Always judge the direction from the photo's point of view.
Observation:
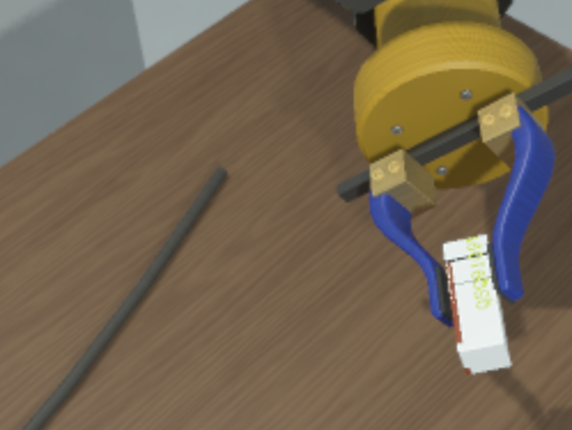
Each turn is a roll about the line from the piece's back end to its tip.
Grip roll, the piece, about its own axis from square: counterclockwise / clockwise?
Clockwise
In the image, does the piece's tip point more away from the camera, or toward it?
Toward
